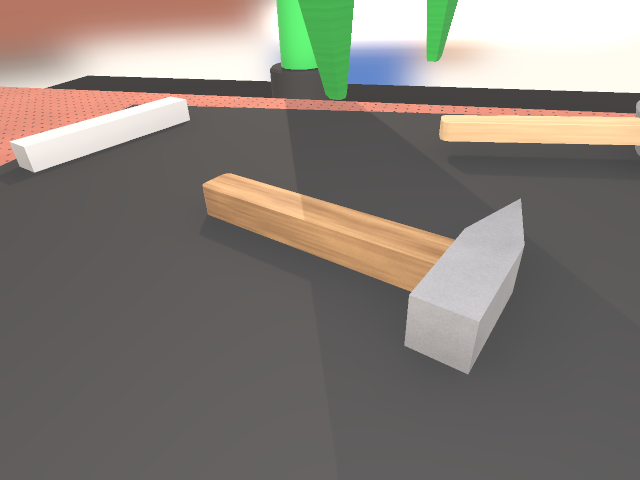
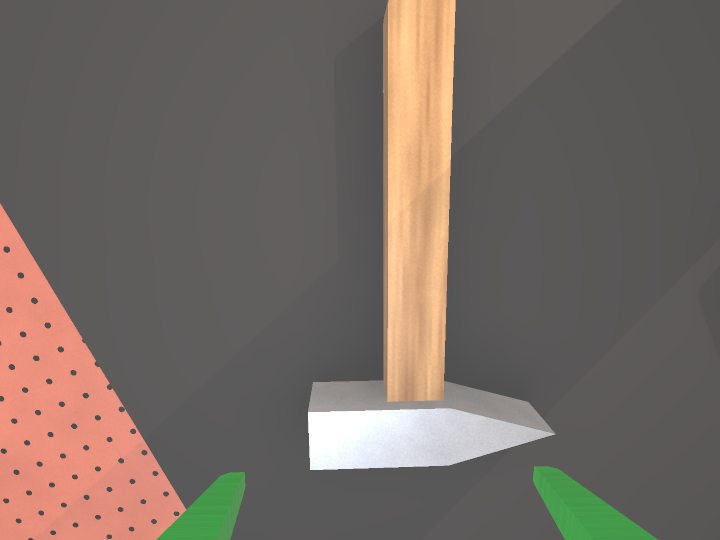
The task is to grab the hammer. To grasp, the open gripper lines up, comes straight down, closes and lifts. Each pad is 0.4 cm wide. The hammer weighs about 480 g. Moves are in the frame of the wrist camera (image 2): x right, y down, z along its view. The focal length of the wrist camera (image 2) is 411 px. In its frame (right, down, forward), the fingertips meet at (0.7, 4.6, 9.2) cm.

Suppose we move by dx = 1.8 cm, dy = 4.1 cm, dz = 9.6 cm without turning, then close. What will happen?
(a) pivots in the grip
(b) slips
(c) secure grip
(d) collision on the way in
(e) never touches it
e
